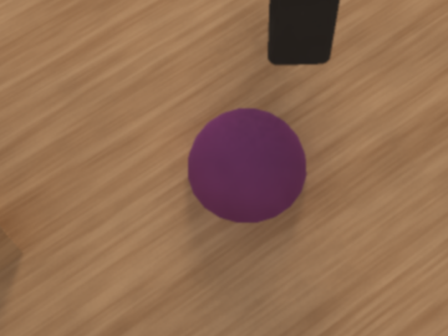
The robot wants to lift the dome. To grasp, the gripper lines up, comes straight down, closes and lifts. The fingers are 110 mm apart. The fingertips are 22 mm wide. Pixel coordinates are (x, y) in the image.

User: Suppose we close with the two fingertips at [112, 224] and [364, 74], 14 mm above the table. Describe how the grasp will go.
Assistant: It slips out of the fingers as they lift.
